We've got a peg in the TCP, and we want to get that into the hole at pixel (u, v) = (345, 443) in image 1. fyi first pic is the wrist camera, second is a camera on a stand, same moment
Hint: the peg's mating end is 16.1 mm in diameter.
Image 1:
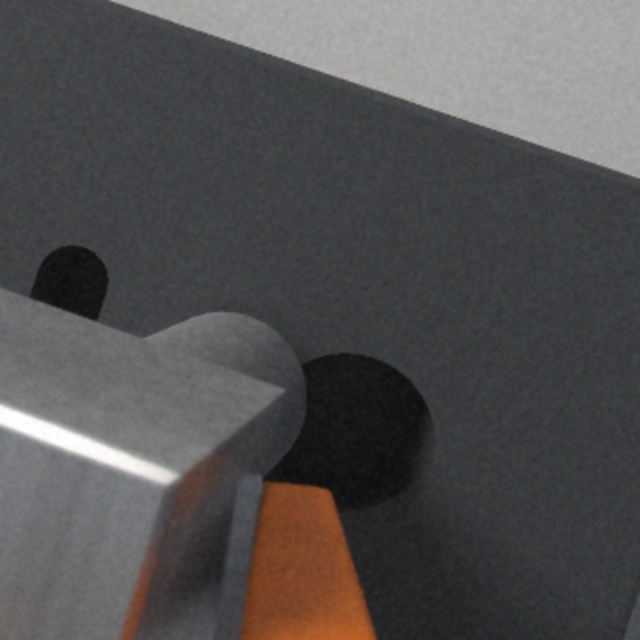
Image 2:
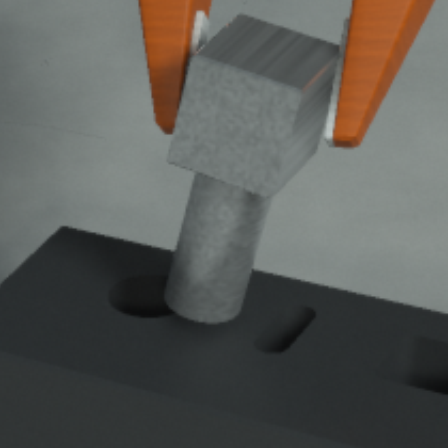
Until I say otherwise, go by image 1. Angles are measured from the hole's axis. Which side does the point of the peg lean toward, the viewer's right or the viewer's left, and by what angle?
The viewer's right, 10°
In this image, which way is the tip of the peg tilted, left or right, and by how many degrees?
Right, 10 degrees
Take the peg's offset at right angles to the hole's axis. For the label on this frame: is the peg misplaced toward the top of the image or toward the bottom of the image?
Top
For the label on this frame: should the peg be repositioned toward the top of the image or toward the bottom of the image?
Bottom
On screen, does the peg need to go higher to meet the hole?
No
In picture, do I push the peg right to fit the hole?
Yes
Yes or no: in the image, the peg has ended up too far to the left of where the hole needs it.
Yes
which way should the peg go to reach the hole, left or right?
right
